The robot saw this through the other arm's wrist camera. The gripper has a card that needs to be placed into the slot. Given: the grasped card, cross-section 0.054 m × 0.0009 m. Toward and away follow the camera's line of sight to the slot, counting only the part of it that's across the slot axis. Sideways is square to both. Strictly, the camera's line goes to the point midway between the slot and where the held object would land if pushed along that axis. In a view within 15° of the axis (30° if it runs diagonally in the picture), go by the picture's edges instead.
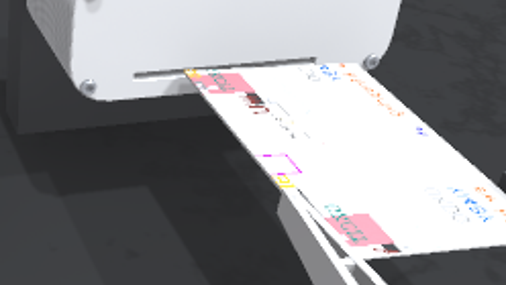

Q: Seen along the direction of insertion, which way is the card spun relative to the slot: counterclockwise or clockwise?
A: It's spun clockwise.

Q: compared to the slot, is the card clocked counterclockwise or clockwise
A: clockwise

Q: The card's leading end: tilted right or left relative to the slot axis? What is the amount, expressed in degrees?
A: 0 degrees

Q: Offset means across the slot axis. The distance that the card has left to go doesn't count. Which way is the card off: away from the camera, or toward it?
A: away

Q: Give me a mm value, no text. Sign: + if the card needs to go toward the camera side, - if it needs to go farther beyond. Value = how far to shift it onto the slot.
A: 10

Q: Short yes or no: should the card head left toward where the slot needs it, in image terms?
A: Yes

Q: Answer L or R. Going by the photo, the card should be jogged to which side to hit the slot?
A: L

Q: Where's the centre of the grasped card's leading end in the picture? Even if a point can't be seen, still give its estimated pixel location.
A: (271, 68)

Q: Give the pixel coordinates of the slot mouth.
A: (226, 69)

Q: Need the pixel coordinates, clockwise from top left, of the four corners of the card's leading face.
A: (188, 70), (351, 63), (350, 65), (187, 73)

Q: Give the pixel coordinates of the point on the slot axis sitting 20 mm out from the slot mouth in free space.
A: (258, 103)

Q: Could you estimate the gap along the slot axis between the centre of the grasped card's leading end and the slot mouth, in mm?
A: 1 mm

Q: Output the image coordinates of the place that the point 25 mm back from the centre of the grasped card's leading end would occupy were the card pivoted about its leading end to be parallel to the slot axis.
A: (314, 111)

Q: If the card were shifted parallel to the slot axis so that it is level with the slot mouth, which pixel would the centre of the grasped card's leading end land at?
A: (269, 66)
